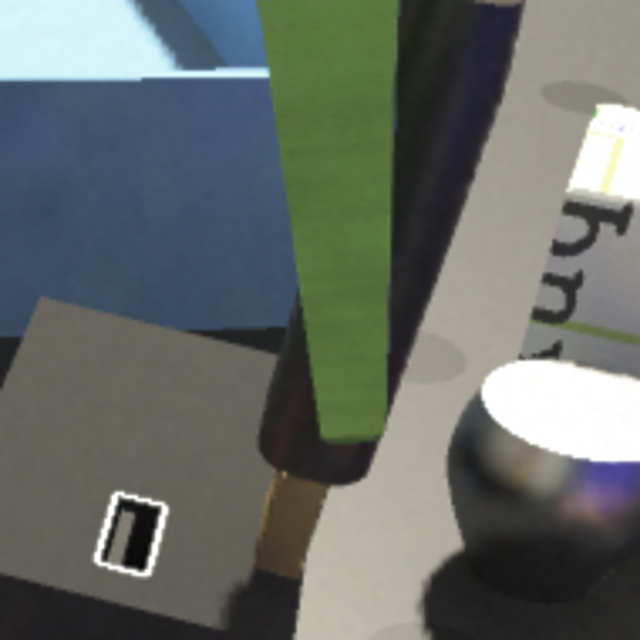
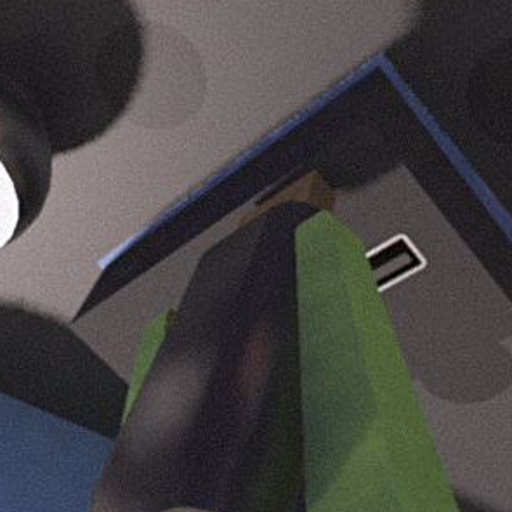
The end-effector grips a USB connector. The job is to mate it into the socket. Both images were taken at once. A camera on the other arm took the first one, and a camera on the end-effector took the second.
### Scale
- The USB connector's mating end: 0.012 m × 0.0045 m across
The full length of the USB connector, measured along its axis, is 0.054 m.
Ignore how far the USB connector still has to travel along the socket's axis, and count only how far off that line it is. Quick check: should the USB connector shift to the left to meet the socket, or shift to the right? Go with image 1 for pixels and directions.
It should shift to the left.
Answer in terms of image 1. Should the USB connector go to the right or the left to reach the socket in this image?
The left
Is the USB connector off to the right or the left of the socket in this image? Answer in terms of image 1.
The right
